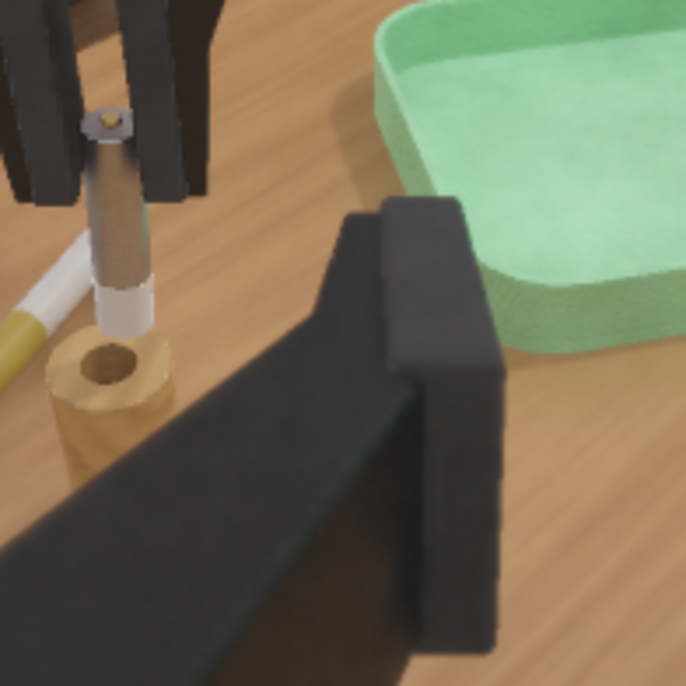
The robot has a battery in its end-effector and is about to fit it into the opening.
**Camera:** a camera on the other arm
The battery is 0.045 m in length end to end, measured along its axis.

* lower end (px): (126, 321)
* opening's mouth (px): (108, 363)
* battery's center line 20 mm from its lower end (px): (119, 237)
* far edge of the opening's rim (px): (105, 344)
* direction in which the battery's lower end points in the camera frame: [-0.06, 0.75, 0.66]
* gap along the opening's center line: 10.9 mm
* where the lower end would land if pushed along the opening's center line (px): (132, 362)

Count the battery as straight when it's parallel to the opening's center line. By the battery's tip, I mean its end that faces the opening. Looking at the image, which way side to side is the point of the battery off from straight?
Left

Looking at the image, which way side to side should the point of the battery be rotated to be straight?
Right

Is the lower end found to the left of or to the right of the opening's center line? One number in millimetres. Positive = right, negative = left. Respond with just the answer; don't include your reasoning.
4.5

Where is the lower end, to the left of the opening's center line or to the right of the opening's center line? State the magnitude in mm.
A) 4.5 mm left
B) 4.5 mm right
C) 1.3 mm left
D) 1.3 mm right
B
